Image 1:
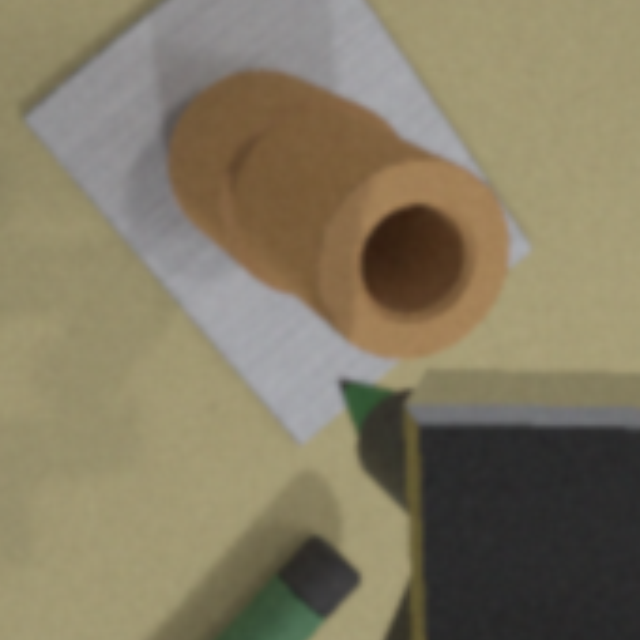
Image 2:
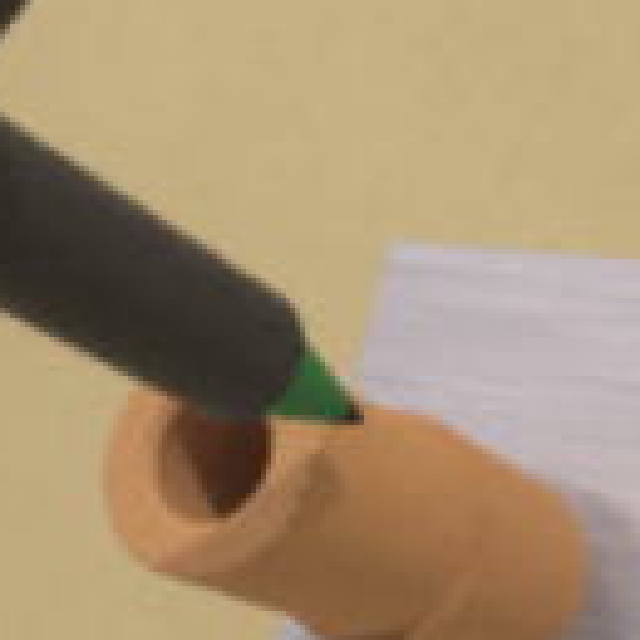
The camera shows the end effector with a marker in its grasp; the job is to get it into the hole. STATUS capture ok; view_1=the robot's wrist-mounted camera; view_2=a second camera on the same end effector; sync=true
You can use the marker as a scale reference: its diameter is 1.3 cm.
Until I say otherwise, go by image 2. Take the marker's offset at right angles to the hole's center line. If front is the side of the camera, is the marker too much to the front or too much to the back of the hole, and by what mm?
Too much to the front, 15.6 mm.
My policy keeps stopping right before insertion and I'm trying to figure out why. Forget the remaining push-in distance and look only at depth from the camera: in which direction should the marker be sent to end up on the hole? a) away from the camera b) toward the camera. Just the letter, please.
a
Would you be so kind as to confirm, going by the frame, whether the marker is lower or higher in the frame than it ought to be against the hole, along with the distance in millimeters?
Higher, 10.3 mm
